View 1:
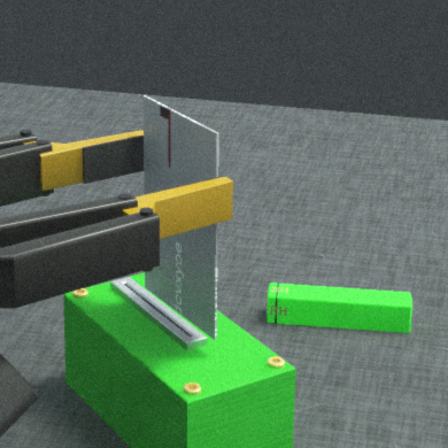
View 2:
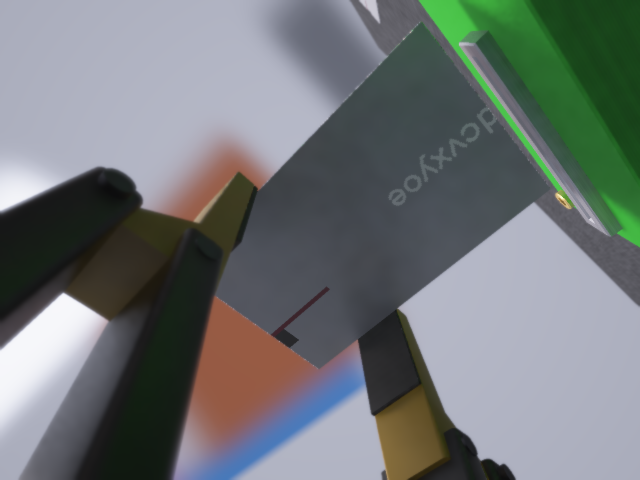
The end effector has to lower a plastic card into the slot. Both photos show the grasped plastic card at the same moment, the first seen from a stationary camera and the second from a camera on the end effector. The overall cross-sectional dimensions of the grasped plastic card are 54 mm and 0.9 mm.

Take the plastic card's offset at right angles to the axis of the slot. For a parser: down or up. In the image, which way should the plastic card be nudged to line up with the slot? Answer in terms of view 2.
down

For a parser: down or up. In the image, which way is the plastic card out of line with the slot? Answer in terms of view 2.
up

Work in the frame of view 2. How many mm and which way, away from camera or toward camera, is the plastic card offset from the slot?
4.3 mm toward the camera.

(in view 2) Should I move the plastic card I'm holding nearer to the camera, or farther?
I should move it farther.
